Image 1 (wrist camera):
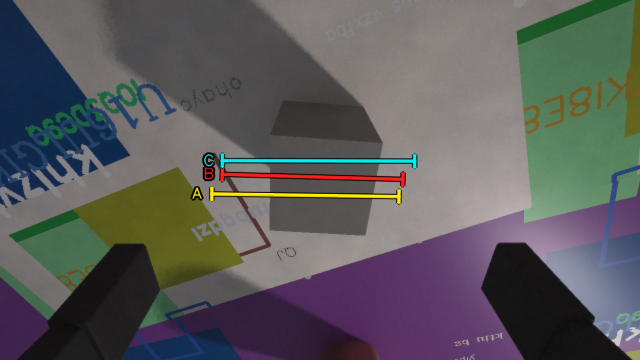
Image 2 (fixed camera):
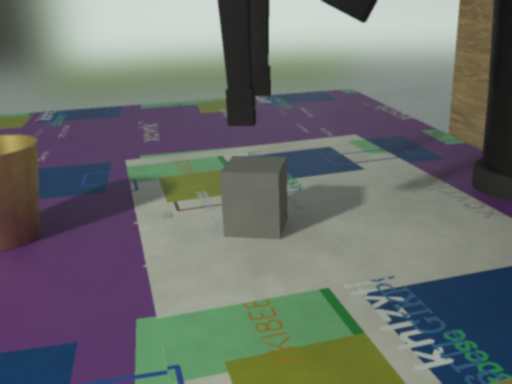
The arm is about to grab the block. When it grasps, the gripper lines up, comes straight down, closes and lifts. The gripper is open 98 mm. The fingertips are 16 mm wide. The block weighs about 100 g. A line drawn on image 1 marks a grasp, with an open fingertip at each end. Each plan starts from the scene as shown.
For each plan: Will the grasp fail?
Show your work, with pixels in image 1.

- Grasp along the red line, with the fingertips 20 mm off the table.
Open fingertips: [222, 174] and [402, 179]
Way in: clear.
The fingers overlap it by 35 mm from their tips.
Width at the pads: 44 mm
Once gripped, the pads press on it head-on.
Weight: about 100 g
Center of mass: [320, 162], 12 mm horizontally from the middle of where it's gripped
The pads can hold that.
Answer: No.

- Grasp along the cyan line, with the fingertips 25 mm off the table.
Open fingertips: [222, 160] and [414, 161]
Way in: clear.
The fingers overlap it by 30 mm from their tips.
Width at the pads: 44 mm
Once gripped, the pads press on it head-on.
Weight: about 100 g
Center of mass: [320, 162], 2 mm horizontally from the middle of where it's gripped
The pads can hold that.
Answer: No.
